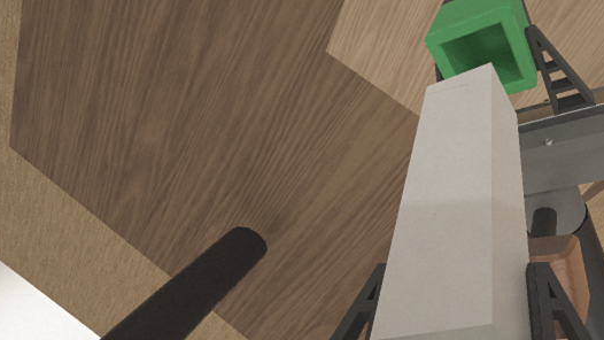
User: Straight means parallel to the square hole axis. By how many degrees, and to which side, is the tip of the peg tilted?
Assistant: 5.3° to the left
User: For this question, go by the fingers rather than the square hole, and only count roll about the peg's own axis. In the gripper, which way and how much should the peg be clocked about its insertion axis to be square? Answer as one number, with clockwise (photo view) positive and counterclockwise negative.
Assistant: 24.1°
